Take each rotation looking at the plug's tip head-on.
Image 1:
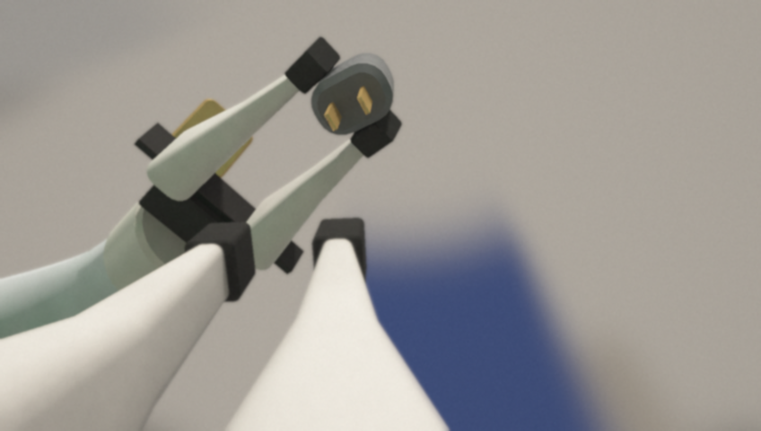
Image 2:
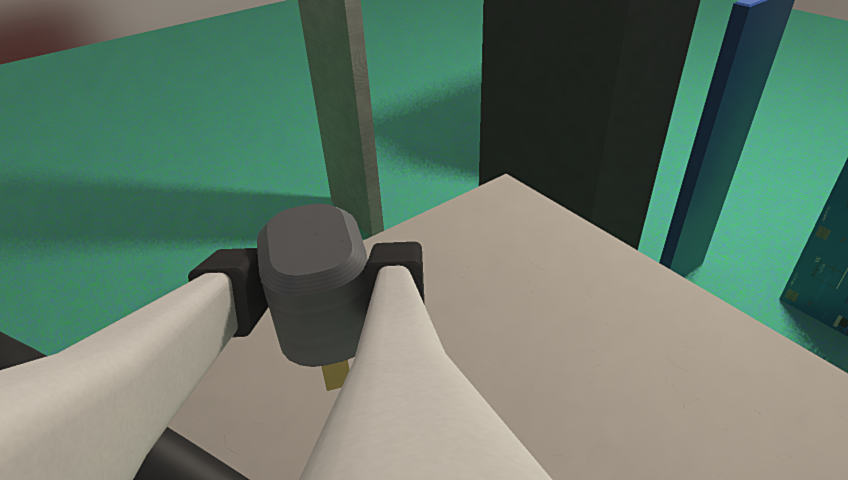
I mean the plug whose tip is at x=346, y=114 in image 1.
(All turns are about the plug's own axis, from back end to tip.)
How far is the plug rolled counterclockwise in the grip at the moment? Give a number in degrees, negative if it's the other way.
-15
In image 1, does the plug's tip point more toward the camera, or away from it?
toward
